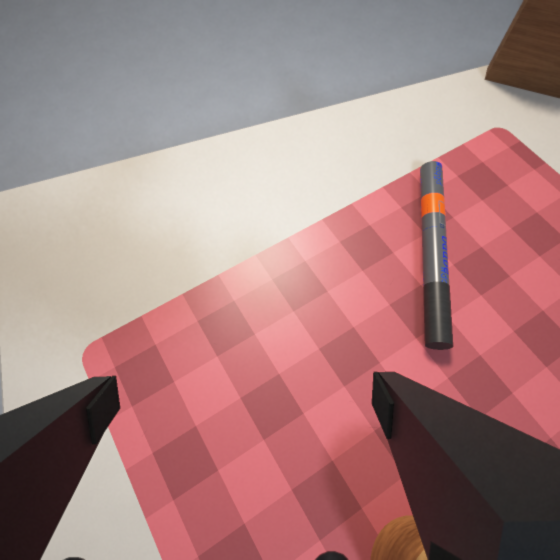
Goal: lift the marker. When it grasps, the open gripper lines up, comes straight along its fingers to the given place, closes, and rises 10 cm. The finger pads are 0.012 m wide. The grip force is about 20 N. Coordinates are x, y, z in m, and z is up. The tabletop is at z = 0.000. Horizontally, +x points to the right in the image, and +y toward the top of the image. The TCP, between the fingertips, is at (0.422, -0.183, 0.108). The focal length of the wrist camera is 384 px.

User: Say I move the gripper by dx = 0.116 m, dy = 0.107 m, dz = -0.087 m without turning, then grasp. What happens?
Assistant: The fingers miss it, and close on air.

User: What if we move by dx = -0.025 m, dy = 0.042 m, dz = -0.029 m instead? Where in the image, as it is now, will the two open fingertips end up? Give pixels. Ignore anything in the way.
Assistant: (104, 304) and (292, 301)

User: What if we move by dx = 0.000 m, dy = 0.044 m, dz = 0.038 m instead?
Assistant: (95, 211) and (386, 208)

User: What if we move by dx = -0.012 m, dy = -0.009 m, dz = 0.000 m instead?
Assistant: (76, 422) and (338, 417)

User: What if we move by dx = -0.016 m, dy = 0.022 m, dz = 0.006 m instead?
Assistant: (77, 321) and (323, 317)

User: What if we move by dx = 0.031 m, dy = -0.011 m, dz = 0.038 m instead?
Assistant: (186, 416) and (551, 409)

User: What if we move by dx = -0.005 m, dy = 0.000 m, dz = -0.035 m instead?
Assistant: (139, 405) and (342, 401)

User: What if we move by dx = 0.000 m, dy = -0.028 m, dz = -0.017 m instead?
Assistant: (123, 484) and (370, 479)

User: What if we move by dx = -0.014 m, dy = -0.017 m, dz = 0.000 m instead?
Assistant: (64, 448) and (333, 443)
